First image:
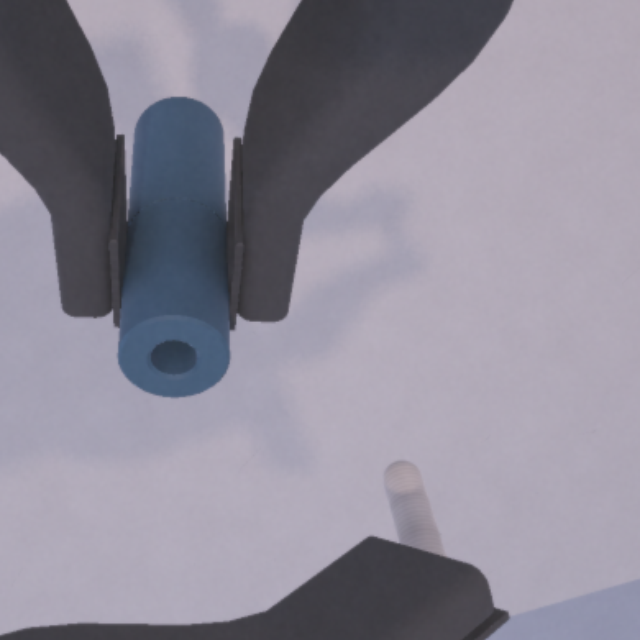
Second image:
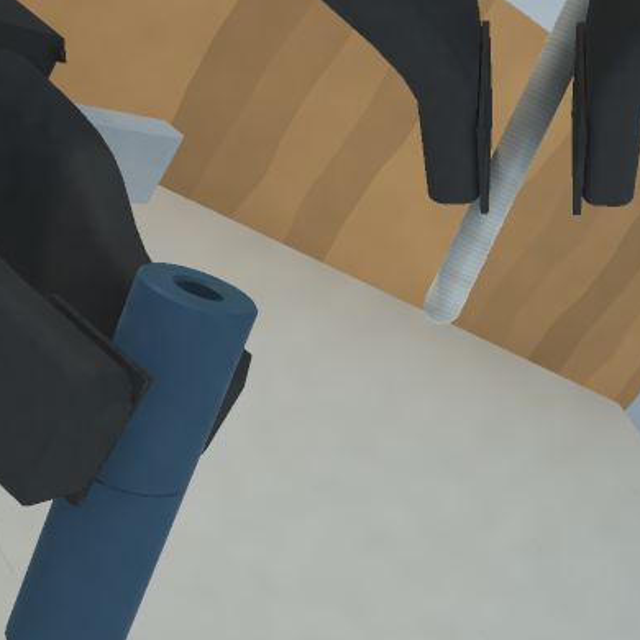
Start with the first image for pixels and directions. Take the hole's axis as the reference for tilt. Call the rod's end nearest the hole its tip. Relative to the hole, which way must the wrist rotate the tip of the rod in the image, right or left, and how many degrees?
Right, 5.4 degrees

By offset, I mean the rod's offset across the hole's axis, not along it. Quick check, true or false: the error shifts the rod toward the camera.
False

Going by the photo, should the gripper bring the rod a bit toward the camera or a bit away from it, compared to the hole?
A bit toward the camera, 19.8 mm.

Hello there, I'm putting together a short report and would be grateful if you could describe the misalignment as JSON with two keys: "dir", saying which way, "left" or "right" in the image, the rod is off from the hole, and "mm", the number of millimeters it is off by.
{"dir": "right", "mm": 26.2}

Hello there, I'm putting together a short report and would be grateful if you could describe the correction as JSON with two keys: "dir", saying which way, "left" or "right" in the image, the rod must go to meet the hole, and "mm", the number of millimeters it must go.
{"dir": "left", "mm": 26.2}

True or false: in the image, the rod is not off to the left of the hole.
True
